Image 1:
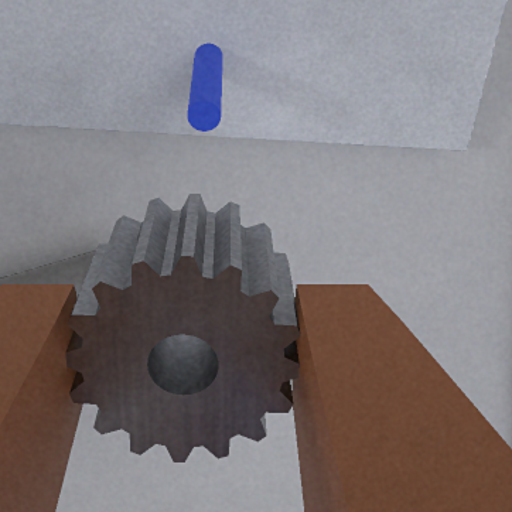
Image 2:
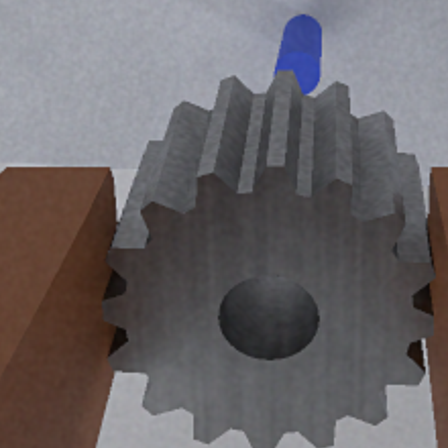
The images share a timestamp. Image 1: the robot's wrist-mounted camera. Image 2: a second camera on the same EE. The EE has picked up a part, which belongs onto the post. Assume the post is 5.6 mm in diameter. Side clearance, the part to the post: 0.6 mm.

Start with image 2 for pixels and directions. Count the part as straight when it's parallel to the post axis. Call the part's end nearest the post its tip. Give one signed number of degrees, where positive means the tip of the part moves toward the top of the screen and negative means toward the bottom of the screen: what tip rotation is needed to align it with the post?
-11
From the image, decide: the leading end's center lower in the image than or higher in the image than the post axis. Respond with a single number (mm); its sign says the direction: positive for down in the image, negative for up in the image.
0.2
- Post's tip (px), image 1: (204, 116)
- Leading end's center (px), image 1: (190, 287)
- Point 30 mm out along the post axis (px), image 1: (196, 218)
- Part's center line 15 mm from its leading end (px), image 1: (182, 365)
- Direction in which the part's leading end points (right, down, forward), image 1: [0.00, -0.35, 0.94]
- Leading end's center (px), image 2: (279, 201)
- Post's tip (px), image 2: (297, 74)
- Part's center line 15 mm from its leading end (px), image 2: (268, 318)
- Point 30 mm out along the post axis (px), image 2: (287, 147)
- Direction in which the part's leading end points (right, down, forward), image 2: [0.00, -0.35, 0.94]
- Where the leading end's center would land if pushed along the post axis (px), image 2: (297, 75)
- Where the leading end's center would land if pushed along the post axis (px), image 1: (204, 115)
